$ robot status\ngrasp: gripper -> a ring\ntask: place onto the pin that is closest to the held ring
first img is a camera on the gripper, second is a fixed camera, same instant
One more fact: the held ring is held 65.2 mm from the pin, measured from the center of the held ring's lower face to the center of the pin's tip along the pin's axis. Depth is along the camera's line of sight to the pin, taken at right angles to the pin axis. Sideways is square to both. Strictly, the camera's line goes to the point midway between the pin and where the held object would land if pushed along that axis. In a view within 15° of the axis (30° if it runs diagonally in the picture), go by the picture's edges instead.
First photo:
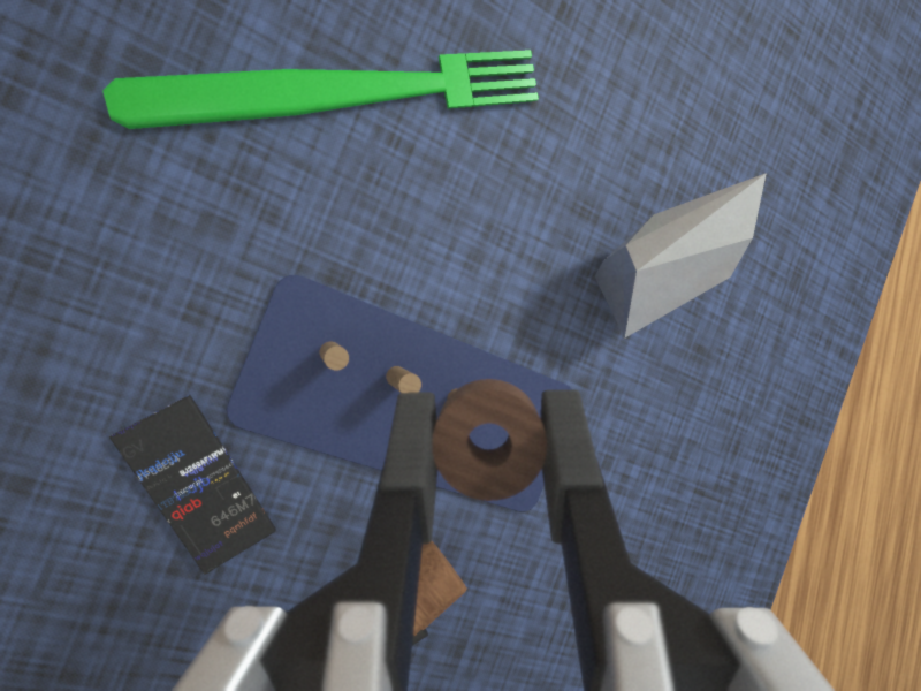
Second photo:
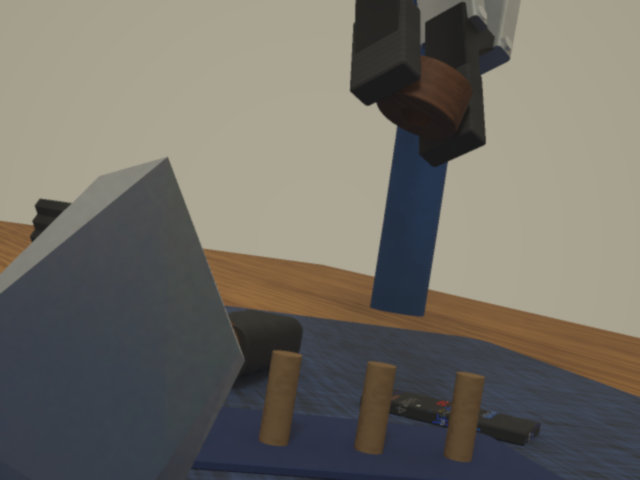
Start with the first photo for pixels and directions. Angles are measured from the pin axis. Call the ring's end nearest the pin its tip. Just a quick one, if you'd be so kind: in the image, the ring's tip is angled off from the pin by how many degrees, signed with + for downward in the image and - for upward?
-13°
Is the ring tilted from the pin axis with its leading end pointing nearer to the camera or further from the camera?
Further
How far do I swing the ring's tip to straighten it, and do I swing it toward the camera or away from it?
17°, toward the camera
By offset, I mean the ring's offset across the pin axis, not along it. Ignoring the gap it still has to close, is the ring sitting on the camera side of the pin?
No
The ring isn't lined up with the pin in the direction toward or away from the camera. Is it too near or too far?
Too far
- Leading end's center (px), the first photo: (488, 429)
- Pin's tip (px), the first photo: (410, 385)
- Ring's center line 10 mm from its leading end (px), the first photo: (489, 443)
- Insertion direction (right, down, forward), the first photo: [-0.32, -0.07, 0.94]
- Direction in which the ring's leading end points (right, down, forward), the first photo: [0.05, -0.11, 0.99]
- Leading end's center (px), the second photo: (415, 117)
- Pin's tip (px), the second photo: (382, 364)
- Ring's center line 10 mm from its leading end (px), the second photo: (429, 84)
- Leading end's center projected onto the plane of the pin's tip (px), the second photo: (375, 364)
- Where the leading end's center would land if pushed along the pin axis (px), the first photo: (416, 385)
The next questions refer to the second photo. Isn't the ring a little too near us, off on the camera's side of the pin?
Yes
